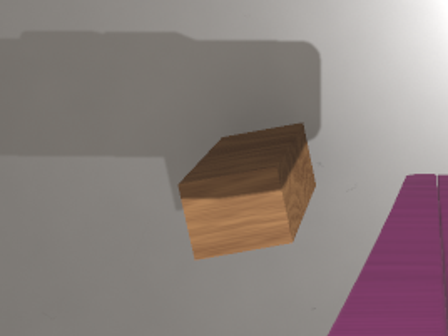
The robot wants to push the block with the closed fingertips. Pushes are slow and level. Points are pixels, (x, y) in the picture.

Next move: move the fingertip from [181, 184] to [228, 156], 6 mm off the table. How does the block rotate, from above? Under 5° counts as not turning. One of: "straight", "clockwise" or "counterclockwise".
clockwise
